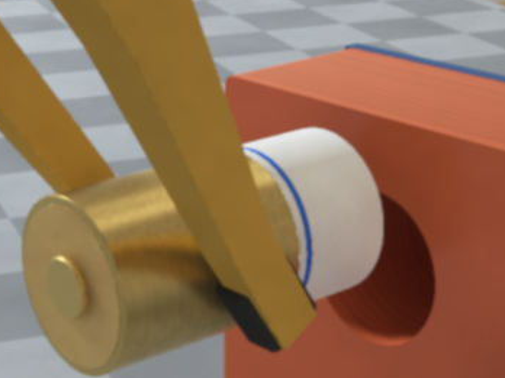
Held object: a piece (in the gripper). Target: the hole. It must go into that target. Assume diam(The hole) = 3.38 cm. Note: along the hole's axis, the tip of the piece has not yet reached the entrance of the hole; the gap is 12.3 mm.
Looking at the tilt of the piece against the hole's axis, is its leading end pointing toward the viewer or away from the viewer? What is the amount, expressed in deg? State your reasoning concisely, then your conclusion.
Leading end at (324, 209)
50 mm back along its center line: (120, 271)
If it were straight, that would be at (124, 273)
The difference has a component of 3.0 px away from the viewer
At about 3.05 px/mm, that's 3.0 / 3.05 = 1.0 mm
Its rear end leans asin(1.0 / 50) = 1° that way, so its leading end points toward the viewer
Answer: 1° toward
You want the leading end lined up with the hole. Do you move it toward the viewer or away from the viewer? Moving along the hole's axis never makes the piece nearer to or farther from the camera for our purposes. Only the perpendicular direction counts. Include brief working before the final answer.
Leading end at (324, 209), hole at (372, 267)
Gap along the axis ≈ 12.3 mm
Pushed straight in, it lands at (367, 195)
Its miss has a component of 18.4 px toward the viewer
Scale that way ≈ 3.41 px/mm
Offset = 18.4 / 3.41 = 5.4 mm
Answer: away
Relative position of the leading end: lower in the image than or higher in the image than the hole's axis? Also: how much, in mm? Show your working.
Leading end at (324, 209), hole at (372, 267)
Gap along the axis ≈ 12.3 mm
Pushed straight in, it lands at (367, 195)
Its miss has a component of 69.9 px toward the top of the picture
Scale that way ≈ 4.82 px/mm
Offset = 69.9 / 4.82 = 14.5 mm
Answer: 14.5 mm higher
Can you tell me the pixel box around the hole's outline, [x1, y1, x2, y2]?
[315, 189, 435, 345]
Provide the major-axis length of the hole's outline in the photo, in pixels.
161
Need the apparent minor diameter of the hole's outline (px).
113
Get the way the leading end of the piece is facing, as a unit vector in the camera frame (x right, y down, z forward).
[0.80, -0.27, 0.53]
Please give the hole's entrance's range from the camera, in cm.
27.2 cm
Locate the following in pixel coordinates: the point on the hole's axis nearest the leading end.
(330, 283)
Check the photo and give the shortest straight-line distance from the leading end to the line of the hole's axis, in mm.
15.5
